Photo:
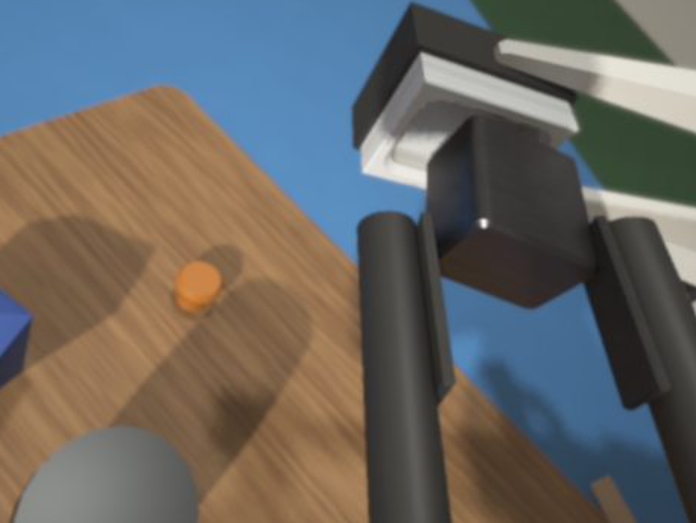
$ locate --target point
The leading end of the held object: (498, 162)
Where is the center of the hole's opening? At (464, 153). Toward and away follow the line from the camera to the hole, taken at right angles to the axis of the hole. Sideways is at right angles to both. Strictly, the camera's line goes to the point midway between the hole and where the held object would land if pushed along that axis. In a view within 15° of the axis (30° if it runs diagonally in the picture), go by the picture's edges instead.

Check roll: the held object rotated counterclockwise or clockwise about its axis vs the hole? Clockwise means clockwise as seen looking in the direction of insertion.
Clockwise

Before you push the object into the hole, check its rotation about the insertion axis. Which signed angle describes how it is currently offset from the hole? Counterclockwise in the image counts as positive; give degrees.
-2.8°

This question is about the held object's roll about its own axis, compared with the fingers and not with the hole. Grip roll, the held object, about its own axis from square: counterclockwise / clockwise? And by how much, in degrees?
Clockwise, 22.1°

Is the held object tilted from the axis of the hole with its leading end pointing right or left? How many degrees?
Right, 5.8°

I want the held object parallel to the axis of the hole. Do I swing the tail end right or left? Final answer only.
Right

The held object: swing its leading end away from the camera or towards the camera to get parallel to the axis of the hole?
Towards

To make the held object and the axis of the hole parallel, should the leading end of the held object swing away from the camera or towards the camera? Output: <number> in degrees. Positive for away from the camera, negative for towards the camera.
-5.4

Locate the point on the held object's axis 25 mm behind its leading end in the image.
(507, 254)

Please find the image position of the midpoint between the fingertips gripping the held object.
(503, 229)

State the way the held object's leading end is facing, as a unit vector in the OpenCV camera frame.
[0.15, -0.79, 0.60]

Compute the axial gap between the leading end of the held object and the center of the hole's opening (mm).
3.4 mm

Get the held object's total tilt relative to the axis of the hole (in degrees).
7.9°
